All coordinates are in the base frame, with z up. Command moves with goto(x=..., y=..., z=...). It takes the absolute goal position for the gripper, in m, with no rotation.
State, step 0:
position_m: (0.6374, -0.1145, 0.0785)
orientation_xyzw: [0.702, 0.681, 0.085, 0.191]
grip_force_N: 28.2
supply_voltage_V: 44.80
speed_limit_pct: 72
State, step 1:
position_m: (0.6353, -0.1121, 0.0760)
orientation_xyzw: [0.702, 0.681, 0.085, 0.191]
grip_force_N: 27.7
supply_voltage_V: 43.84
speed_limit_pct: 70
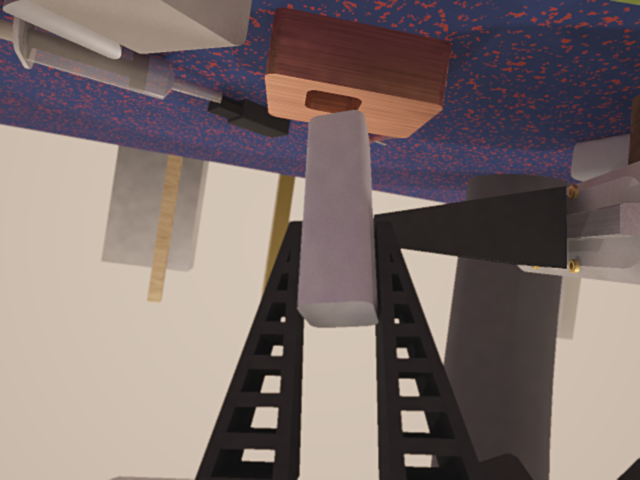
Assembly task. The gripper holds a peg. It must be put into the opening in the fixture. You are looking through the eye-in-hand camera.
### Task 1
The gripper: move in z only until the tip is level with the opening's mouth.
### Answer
goto(x=0.6353, y=-0.1121, z=0.0639)

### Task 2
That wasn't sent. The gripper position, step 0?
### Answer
(0.6374, -0.1145, 0.0785)

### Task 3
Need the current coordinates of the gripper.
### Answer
(0.6353, -0.1121, 0.0760)

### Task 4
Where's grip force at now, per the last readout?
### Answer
27.7 N

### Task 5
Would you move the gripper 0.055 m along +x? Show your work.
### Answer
Now at (0.6353, -0.1121, 0.0760)
Move by (0.0550, 0.0000, 0.0000)
x: 0.6353 + 0.0550 = 0.6903
y: -0.1121 + 0.0000 = -0.1121
z: 0.0760 + 0.0000 = 0.0760
=> goto(x=0.6903, y=-0.1121, z=0.0760)
